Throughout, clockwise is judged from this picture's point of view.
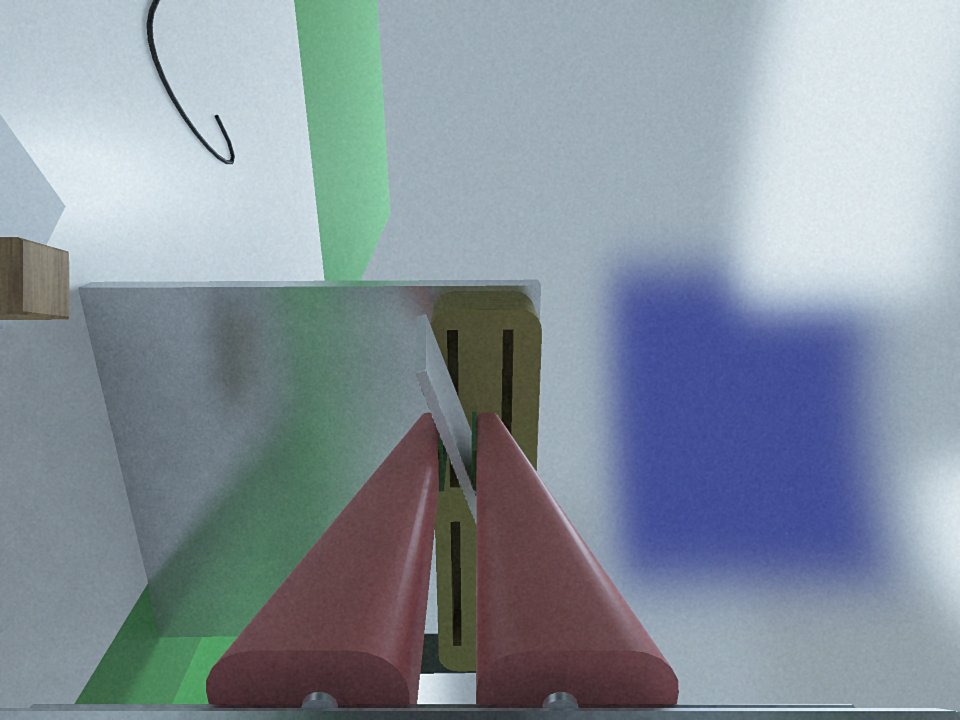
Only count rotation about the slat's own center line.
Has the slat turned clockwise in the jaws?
No
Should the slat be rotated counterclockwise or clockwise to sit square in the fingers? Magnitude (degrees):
Clockwise, 18.8°
